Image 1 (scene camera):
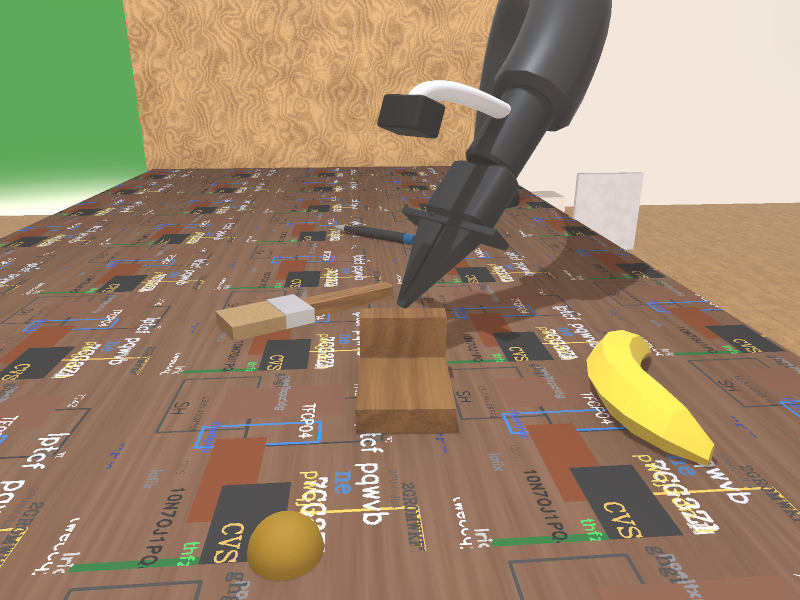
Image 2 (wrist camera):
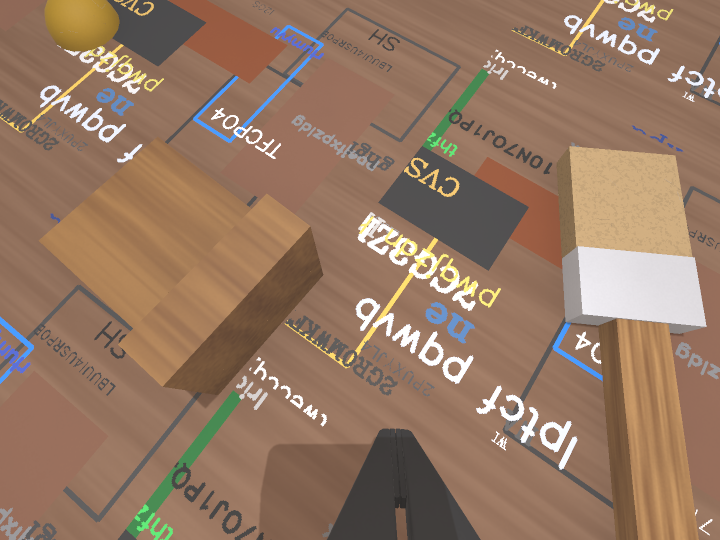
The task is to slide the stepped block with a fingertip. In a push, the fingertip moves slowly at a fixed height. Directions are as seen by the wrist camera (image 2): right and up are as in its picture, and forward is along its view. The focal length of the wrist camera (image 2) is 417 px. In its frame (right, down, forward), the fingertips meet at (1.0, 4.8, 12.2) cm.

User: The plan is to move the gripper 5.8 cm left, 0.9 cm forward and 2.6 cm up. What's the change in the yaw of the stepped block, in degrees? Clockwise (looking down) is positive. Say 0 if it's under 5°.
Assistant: 9
